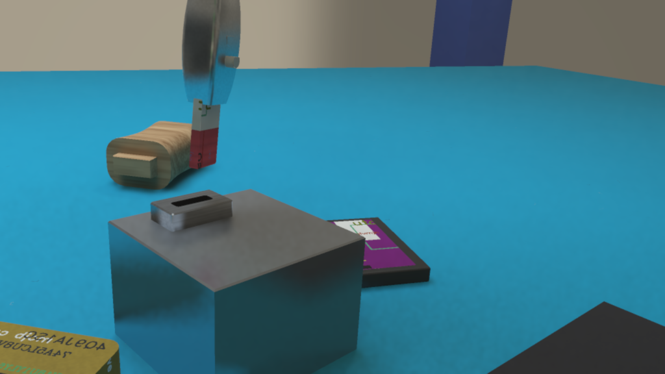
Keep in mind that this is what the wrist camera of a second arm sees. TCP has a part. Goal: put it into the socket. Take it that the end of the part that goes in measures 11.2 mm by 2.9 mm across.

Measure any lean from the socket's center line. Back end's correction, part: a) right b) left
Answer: b
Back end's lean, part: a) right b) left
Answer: a
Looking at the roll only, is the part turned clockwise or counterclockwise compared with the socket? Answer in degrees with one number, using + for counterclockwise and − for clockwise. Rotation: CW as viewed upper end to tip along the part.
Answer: +26.9
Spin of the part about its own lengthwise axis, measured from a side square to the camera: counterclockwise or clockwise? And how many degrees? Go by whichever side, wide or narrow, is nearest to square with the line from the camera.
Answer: 29.1° clockwise
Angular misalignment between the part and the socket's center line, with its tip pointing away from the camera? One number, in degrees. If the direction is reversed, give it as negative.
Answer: -3.3
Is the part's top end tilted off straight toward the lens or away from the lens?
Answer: Away from the lens, 3.3 degrees.
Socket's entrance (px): (192, 200)
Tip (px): (202, 165)
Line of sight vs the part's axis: 77.3°
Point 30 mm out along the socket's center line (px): (190, 103)
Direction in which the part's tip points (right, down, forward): [-0.12, 0.96, 0.23]
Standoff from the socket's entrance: 11.4 mm
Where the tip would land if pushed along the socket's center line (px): (203, 201)
